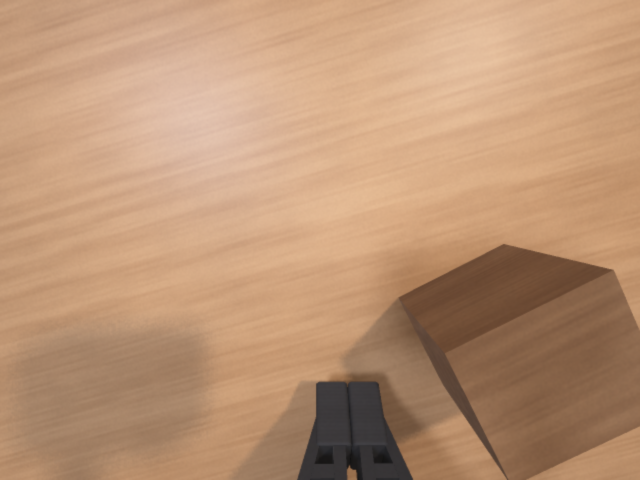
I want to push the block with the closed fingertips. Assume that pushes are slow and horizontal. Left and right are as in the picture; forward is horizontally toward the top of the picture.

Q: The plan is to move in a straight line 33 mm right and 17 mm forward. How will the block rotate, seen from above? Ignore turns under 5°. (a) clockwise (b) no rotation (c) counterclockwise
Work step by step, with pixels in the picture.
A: The push goes from (346, 395) to (445, 345).
In the picture, it goes mostly right.
The center of mass is at (507, 341). Projected to the push's height, it's at (485, 325).
The push's line passes through the center of mass.
Pushing right, through the center of mass, slides it with almost no turn.
Answer: b
